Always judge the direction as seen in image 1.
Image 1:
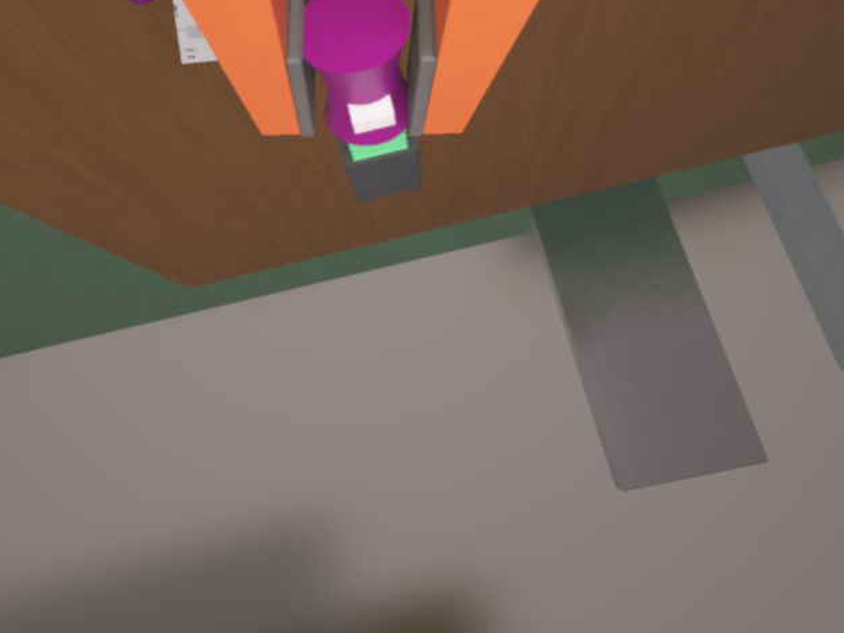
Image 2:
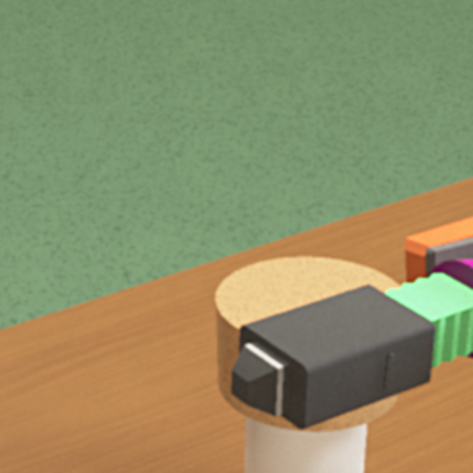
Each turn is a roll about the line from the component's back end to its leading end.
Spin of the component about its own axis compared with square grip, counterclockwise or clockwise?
Counterclockwise
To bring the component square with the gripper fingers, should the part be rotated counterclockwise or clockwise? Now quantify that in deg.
Clockwise, 11.7 deg
